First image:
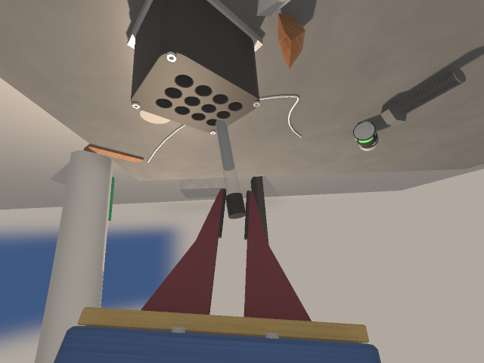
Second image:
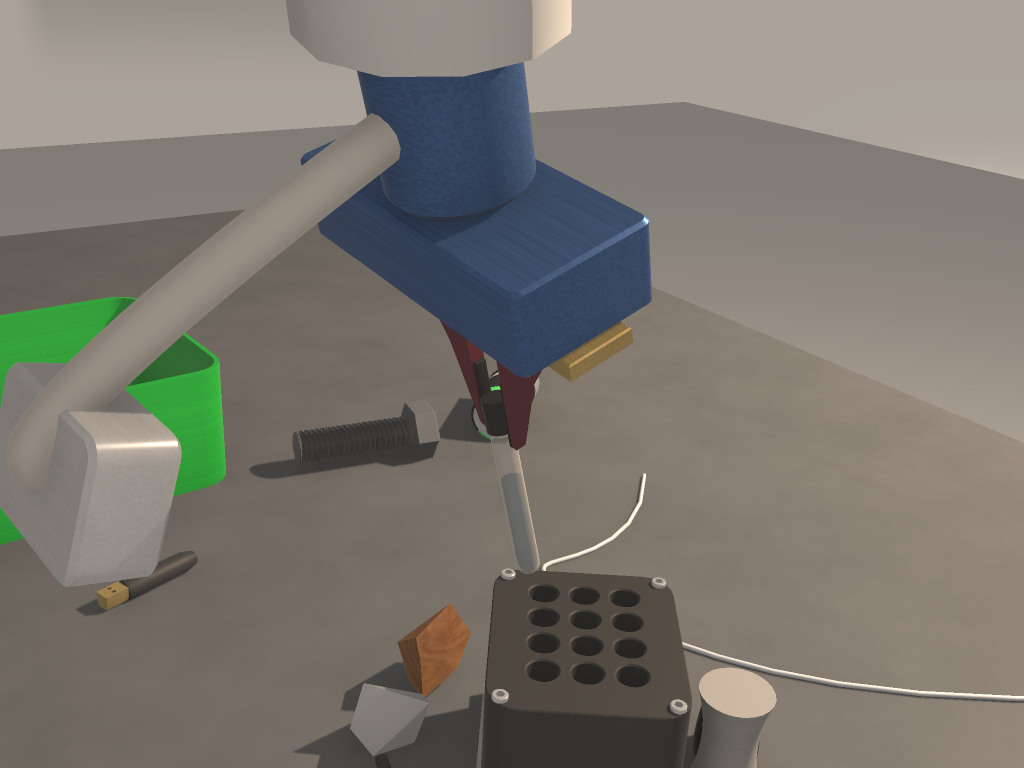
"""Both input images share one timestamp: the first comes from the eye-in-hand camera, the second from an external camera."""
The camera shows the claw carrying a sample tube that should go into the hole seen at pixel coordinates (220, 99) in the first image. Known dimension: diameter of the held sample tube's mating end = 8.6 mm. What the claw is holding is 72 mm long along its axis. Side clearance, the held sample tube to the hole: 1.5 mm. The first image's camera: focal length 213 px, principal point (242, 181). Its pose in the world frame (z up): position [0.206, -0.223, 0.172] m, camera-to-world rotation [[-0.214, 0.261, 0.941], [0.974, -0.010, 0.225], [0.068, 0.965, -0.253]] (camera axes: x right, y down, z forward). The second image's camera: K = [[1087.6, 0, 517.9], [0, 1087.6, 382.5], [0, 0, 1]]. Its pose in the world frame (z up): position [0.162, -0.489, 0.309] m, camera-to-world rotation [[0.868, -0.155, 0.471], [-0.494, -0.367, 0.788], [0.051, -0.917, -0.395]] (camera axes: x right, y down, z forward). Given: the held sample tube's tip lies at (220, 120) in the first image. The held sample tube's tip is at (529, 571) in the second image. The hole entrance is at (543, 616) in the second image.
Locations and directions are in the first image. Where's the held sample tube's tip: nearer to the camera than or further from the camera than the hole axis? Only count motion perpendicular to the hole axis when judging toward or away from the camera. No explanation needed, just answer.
Nearer
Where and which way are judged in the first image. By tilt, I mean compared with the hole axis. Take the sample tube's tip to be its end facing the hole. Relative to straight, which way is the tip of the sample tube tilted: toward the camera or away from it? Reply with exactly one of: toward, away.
away
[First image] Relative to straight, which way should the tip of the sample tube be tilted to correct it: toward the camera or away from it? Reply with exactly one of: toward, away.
toward
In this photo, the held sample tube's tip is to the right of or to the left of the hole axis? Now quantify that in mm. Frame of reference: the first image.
0.7 mm left
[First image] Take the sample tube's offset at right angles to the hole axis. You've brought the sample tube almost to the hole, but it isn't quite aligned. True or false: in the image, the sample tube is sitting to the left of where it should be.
True
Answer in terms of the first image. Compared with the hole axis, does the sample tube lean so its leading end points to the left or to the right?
Left
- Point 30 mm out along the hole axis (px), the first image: (222, 133)
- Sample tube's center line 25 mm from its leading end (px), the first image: (225, 148)
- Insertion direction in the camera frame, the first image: [-0.07, -0.97, 0.25]
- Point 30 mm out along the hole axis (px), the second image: (548, 548)
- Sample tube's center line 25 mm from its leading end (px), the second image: (518, 514)
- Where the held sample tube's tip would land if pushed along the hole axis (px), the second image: (526, 625)
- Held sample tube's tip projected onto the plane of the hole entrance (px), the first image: (219, 91)
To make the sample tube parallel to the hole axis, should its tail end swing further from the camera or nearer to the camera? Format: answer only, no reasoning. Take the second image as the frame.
Further
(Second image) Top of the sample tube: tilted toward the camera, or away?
Toward
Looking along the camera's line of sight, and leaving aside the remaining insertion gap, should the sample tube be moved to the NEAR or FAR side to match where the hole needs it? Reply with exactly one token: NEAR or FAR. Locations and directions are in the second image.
FAR
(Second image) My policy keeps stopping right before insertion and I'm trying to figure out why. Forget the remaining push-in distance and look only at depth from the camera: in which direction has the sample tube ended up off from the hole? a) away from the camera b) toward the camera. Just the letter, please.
b
